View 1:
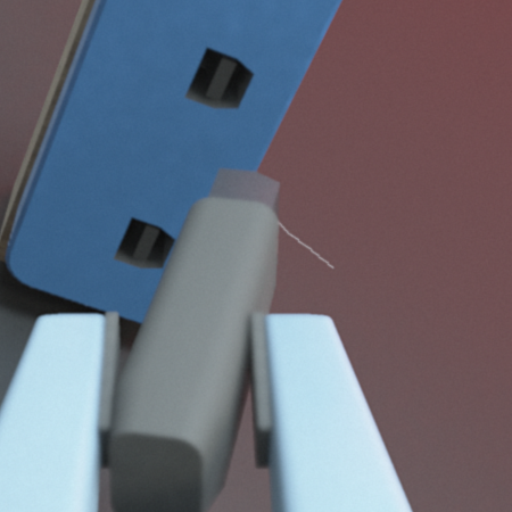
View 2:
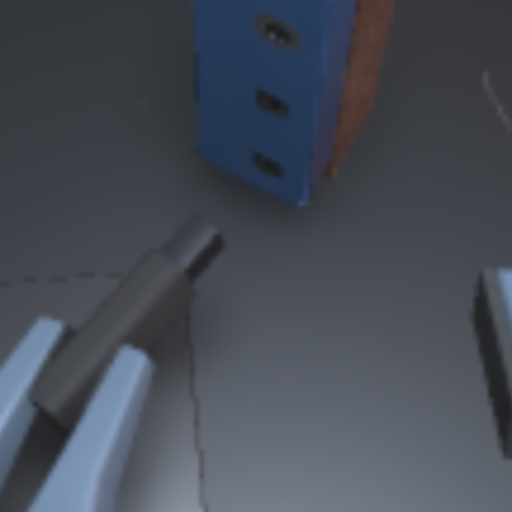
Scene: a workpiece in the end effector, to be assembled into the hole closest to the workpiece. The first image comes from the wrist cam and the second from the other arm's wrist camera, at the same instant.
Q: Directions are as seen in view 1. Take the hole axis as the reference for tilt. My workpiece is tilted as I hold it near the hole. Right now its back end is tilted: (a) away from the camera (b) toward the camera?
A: b
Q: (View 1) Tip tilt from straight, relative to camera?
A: 4° away from the camera.
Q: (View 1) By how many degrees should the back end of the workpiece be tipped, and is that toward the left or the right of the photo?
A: 9°, toward the right.
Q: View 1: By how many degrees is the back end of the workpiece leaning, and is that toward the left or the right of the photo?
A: 9°, toward the left.
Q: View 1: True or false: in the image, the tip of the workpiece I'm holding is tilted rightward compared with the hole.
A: True
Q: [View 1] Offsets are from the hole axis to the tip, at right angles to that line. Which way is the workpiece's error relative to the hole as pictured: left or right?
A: Right
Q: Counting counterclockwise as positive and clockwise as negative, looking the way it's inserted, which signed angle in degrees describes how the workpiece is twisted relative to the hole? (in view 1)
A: 22°
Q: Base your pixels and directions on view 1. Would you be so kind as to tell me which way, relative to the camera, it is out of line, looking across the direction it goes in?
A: Toward the camera
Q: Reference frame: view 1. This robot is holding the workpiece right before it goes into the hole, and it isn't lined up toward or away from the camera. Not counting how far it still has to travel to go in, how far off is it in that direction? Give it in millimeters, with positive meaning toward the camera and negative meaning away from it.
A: +1 mm
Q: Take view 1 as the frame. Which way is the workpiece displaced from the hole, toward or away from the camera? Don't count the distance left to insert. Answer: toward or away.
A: toward
